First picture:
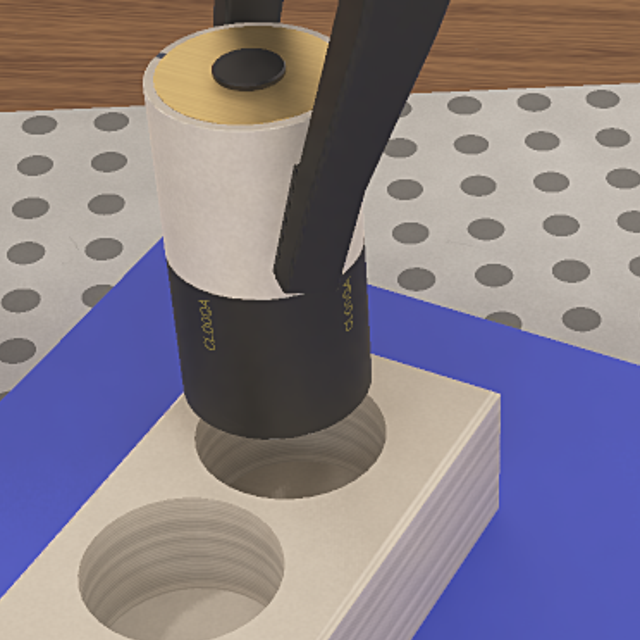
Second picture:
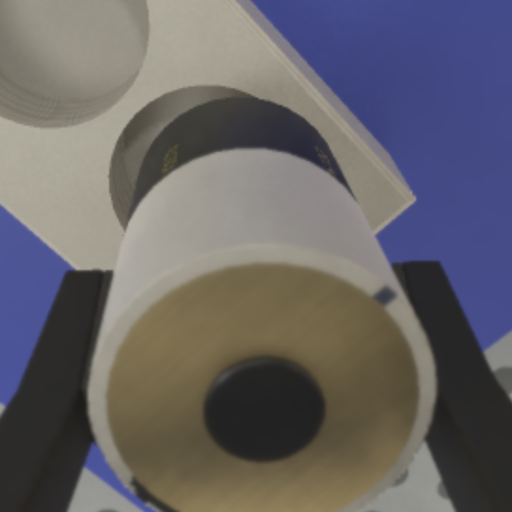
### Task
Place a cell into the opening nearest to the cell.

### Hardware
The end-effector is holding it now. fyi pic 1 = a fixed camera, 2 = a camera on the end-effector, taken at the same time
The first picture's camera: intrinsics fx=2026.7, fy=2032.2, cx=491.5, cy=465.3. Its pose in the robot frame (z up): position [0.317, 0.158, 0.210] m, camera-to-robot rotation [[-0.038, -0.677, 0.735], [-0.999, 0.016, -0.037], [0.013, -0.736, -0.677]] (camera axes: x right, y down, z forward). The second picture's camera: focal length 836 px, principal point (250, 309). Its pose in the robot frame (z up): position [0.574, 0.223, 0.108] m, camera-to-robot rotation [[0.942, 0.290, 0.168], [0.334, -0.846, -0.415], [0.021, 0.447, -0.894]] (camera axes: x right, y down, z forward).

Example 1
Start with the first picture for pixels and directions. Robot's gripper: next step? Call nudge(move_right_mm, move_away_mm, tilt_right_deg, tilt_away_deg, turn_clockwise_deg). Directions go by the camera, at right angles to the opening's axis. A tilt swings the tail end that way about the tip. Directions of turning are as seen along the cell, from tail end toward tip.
nudge(1.6, -4.8, 1, -1, 0)
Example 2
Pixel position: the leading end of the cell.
(277, 380)
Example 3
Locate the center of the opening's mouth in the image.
(290, 433)
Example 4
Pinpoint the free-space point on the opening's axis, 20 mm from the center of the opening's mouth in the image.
(284, 345)
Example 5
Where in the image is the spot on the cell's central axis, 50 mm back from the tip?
(254, 134)
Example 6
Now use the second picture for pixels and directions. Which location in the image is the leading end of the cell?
(239, 199)
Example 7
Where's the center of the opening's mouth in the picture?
(208, 185)
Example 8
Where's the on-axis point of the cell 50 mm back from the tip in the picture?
(257, 350)
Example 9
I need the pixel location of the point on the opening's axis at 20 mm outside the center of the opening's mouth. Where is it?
(205, 228)
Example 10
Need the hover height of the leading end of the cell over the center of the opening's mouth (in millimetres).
8.3 mm
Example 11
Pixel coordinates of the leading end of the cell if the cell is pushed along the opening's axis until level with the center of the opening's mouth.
(239, 183)
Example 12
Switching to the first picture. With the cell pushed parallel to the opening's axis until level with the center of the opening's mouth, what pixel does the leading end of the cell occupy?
(280, 415)
